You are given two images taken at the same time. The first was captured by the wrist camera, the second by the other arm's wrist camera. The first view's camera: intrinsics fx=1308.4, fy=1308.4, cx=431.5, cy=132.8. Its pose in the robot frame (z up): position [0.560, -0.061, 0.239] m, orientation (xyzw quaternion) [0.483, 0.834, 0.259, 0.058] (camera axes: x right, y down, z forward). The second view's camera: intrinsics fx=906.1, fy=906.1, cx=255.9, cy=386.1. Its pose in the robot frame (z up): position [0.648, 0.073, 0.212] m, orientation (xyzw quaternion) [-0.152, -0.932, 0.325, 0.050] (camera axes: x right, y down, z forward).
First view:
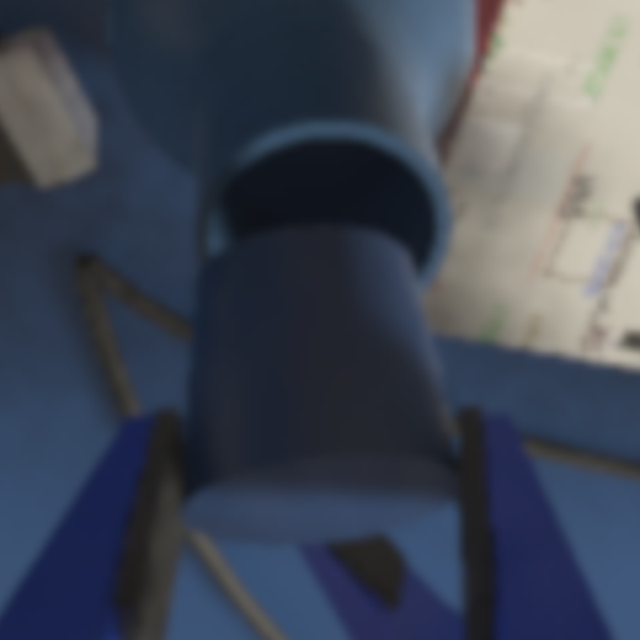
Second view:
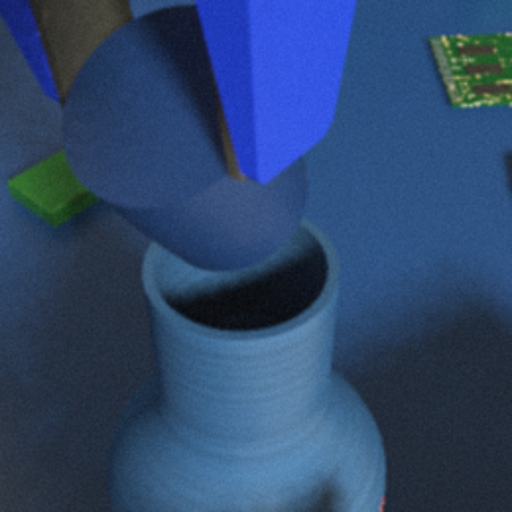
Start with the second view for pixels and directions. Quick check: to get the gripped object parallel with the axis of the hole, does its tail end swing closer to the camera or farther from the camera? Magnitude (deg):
21° farther
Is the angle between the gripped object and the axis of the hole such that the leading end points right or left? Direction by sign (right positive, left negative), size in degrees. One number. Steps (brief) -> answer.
Leading end at (231, 197)
20 mm back along its center line: (171, 115)
If it were straight, that would be at (226, 60)
The difference has a component of 55.6 px left
At about 8.86 px/mm, that's 55.6 / 8.86 = 6.3 mm
Its tail end leans asin(6.3 / 20) = 18° that way, so its leading end points right
Answer: 18
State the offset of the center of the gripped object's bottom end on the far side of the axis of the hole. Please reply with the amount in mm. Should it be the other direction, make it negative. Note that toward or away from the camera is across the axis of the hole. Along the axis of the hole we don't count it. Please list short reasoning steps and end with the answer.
The second view: leading end at (231, 197), hole at (240, 266)
The first view: leading end at (304, 277), hole at (325, 235)
Let g be the gap along the axis, d the offset away from the second view's camera, and s the offset to the right in the second view
s ≈ -1.0 mm
In the second view it looks 9.0 mm out along the axis: 0.72 g + 0.7 d = 9.0
In the first view it looks 3.8 mm out along the axis: 0.56 g - 0.67 d - 0.49 s = 3.8
Solving: g = 9.5 mm, d = 3.0 mm
Answer: 3.0
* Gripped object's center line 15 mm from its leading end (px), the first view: (317, 423)
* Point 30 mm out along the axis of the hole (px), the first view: (355, 429)
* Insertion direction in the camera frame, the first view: [-0.15, -0.49, 0.86]
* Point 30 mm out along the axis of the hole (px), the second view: (235, 72)
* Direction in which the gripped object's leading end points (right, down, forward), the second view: [0.31, 0.27, 0.91]
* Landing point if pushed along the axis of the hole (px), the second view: (233, 251)
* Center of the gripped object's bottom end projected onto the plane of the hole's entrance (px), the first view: (298, 224)
